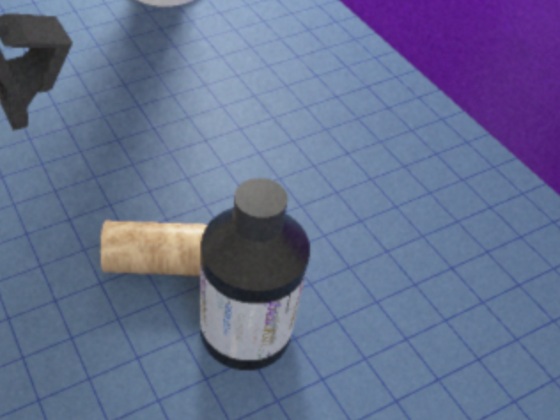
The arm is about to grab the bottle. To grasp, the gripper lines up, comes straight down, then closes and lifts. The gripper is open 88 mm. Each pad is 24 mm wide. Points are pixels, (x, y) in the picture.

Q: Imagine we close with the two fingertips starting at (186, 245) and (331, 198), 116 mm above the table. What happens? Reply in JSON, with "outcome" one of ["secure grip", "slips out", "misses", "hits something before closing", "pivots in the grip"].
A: {"outcome": "secure grip"}
